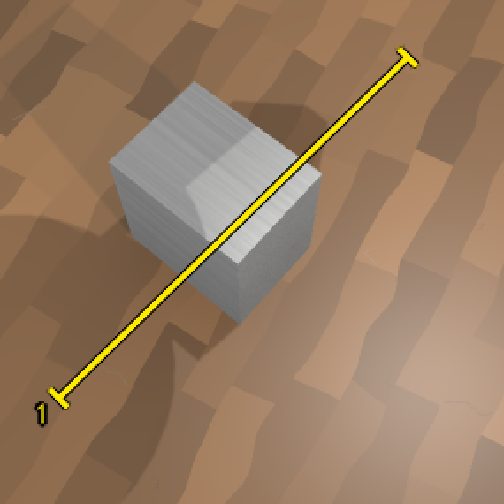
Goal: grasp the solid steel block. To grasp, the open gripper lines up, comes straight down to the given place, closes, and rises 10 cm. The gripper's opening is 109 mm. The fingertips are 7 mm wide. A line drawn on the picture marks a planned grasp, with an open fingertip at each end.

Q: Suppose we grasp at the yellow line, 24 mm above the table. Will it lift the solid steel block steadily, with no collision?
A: Yes.
